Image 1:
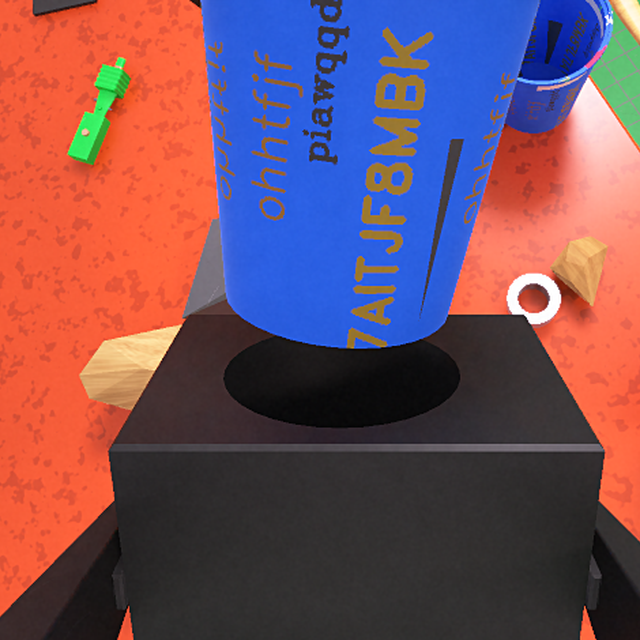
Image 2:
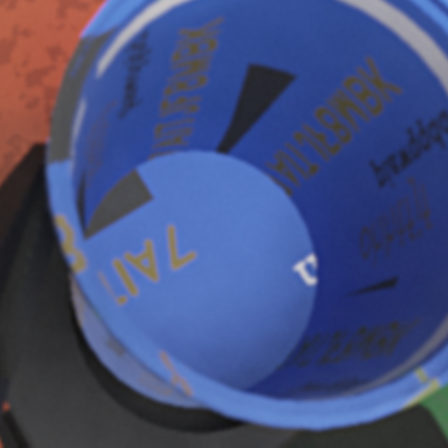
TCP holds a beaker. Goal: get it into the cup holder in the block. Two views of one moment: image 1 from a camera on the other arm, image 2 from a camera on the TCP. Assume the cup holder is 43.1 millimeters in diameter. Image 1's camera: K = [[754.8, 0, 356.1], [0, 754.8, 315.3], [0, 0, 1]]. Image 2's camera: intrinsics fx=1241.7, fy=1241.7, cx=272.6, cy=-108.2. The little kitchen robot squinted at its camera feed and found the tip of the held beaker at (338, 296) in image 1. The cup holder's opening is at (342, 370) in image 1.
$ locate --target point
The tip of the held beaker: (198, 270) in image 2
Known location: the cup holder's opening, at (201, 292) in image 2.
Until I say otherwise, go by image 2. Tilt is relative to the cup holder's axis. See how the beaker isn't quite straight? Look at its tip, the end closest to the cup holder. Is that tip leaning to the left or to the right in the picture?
Left
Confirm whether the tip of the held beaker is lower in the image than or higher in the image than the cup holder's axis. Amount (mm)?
Higher, 0.7 mm
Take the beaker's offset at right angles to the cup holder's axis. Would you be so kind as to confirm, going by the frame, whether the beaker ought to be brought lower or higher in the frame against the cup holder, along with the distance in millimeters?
Lower, 0.7 mm
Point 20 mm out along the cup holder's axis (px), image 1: (341, 265)
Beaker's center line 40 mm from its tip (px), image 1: (361, 63)
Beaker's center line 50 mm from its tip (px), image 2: (271, 189)
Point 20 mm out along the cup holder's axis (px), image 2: (209, 267)
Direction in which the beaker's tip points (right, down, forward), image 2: [-0.23, 0.46, 0.86]
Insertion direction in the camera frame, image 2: [-0.11, 0.47, 0.88]
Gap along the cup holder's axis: 13.8 mm
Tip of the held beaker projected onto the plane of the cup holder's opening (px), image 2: (193, 287)
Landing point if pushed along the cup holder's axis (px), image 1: (338, 367)
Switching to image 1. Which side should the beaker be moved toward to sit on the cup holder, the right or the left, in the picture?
right
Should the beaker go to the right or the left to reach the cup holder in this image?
The right
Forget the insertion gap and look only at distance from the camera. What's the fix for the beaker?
Move it toward the camera.
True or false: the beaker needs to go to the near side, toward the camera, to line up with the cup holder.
True
